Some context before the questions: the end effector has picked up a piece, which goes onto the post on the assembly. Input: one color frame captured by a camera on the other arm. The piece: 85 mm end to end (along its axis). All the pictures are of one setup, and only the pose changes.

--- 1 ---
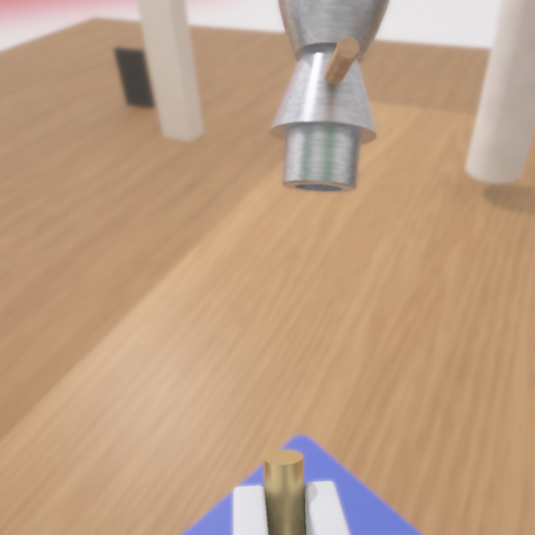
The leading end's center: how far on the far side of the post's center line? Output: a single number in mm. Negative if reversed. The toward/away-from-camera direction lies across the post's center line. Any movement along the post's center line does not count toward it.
-7

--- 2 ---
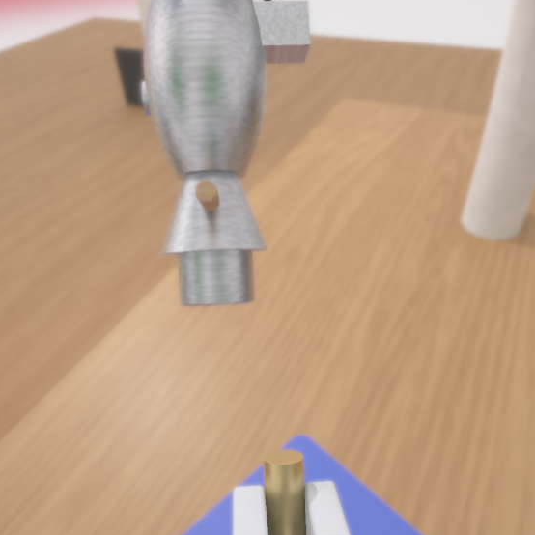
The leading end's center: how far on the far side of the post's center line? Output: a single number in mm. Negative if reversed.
-7

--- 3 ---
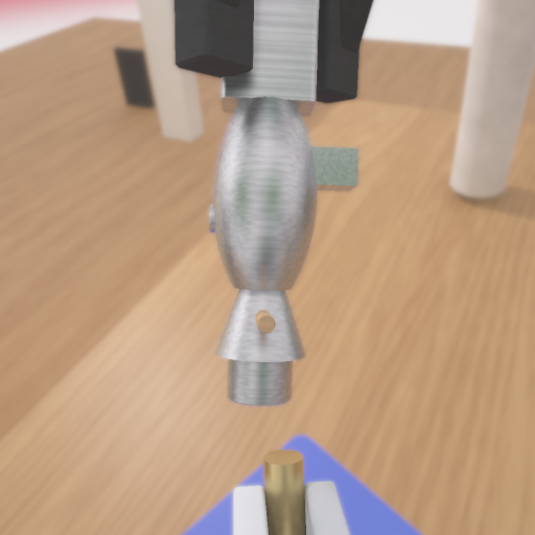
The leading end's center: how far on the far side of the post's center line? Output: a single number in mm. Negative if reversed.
4

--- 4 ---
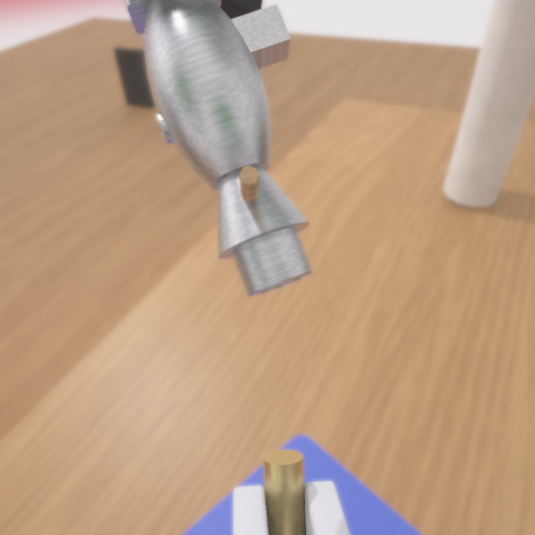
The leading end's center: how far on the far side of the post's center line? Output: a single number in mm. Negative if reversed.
-2
